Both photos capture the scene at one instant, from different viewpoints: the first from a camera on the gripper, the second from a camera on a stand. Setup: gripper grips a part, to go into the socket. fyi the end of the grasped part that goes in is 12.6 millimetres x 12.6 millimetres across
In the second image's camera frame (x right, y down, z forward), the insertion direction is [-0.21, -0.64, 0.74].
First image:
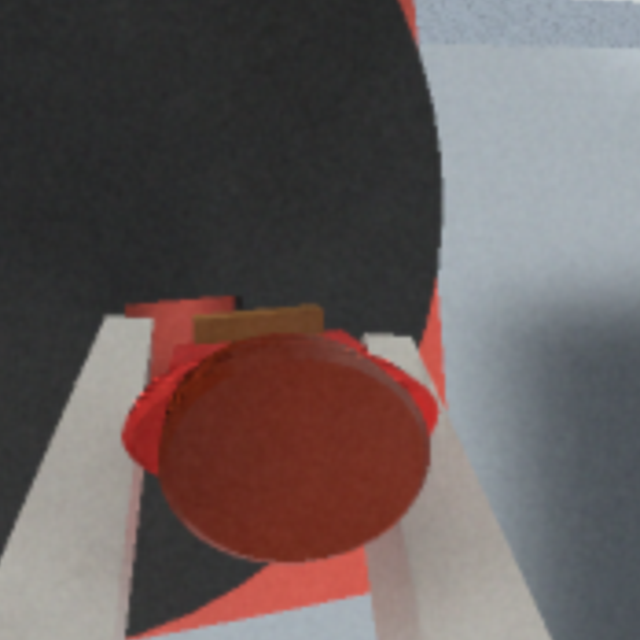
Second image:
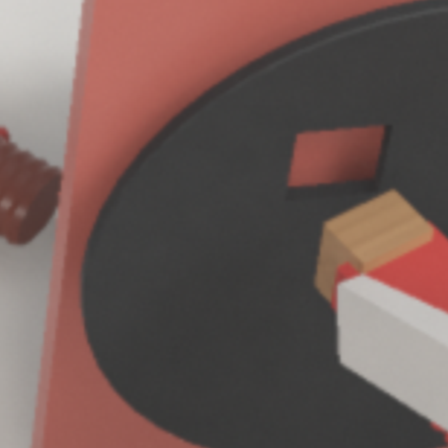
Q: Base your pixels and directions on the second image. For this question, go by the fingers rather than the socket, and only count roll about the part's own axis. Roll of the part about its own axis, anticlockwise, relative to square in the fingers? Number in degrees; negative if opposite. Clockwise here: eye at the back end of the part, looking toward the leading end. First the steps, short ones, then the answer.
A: Across its leading end, its midline runs from [319, 252] to [385, 220]
Square in the fingers, that would run from [320, 247] to [384, 224]
So it's rolled about 9° anticlockwise
Answer: 9

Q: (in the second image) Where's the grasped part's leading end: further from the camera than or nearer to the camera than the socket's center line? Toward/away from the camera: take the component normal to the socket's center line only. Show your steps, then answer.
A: The second image: leading end at [352, 236], socket at [338, 163]
The first image: leading end at [258, 370], socket at [190, 363]
Let g be the gap along the axis, d the offset away from the second image's camera, and s the offset to the right in the second image
s ≈ -1.5 mm
In the second image it looks 10.3 mm out along the axis: 0.77 g + 0.64 d = 10.3
In the first image it looks 0.2 mm across the axis (down is positive): -0.87 d + 0.5 s = 0.2
Solving: g = 14.3 mm, d = -1.1 mm
Answer: nearer

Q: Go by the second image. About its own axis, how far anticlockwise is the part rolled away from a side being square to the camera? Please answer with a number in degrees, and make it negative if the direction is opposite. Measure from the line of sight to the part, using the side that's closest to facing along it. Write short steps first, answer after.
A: Across its leading end, its midline runs from [319, 252] to [385, 220]
Square to the camera, that would run from [323, 266] to [382, 206]
So it's rolled about 34° clockwise
Answer: -34

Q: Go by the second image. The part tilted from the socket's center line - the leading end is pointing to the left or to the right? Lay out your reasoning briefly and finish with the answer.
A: Leading end at [352, 236]
10 mm back along its center line: [397, 281]
If it were straight, that would be at [371, 290]
The difference has a component of 27.0 px to the right
At about 7.17 px/mm, that's 27.0 / 7.17 = 3.8 mm
Its back end leans asin(3.8 / 10) = 22° that way, so its leading end points to the left
Answer: left
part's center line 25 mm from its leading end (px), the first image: [271, 402]
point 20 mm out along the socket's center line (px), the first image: [266, 369]
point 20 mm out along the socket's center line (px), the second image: [375, 267]
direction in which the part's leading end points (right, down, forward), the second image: [-0.57, -0.54, 0.62]
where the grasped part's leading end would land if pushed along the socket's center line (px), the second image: [327, 162]
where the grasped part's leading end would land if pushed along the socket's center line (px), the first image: [205, 366]

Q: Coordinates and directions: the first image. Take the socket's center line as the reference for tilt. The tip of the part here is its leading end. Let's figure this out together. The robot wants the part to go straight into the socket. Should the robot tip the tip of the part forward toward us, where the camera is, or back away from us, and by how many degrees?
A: Forward toward us, 22 degrees.

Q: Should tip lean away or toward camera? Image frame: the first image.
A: toward

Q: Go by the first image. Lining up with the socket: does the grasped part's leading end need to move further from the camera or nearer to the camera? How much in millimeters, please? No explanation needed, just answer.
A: nearer, 1.9 mm

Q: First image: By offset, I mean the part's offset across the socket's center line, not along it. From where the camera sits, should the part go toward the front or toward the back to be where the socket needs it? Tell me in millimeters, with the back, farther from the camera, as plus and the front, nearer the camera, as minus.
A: -1.9 mm
